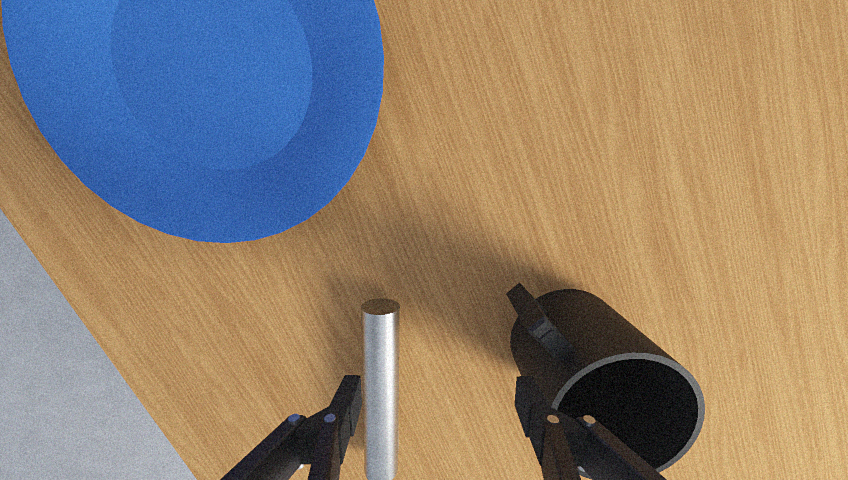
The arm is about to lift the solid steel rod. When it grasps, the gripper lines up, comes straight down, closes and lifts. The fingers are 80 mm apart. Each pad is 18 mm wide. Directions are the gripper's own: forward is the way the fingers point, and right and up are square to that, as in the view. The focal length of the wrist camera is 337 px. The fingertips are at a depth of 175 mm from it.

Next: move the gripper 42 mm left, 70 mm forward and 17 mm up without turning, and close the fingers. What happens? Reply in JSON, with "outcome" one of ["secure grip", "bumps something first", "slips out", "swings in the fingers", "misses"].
{"outcome": "swings in the fingers"}
